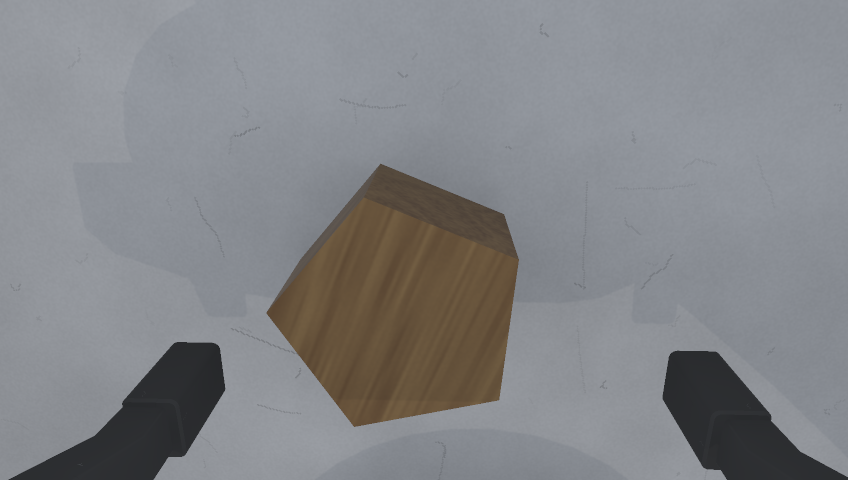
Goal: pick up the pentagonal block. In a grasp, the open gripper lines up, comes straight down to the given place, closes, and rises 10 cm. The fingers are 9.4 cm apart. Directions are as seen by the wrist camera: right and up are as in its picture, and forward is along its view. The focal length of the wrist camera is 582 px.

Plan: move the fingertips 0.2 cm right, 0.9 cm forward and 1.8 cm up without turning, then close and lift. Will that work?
Yes.

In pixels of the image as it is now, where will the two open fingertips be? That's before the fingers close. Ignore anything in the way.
(245, 280) and (655, 286)

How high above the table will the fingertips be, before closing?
0.8 cm
